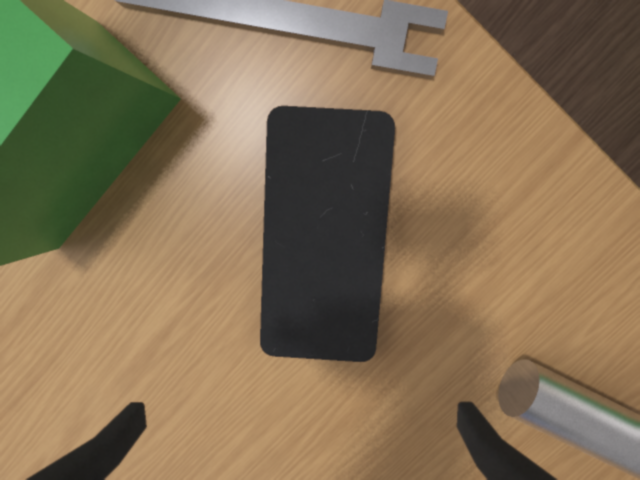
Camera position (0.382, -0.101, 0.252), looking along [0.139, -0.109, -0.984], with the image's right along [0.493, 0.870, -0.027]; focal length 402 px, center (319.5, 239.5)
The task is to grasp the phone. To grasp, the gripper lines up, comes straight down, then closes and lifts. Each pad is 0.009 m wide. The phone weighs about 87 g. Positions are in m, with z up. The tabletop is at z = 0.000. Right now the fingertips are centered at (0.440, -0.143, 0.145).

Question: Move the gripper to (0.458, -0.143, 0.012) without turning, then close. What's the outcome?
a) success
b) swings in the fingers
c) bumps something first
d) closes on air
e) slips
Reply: d

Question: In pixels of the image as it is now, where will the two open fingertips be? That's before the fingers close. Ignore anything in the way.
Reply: (259, 310) and (404, 309)

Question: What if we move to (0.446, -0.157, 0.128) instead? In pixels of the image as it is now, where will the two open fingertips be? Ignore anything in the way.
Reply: (147, 417) and (413, 417)

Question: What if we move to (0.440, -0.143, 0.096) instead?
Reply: (199, 343) and (419, 342)

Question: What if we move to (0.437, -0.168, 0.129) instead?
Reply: (105, 411) and (373, 411)

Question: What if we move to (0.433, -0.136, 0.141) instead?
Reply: (159, 378) and (464, 377)

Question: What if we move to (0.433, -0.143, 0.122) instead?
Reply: (166, 359) and (427, 358)

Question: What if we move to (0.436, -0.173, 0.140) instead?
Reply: (71, 437) and (360, 437)

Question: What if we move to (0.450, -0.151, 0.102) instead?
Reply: (192, 380) and (417, 379)
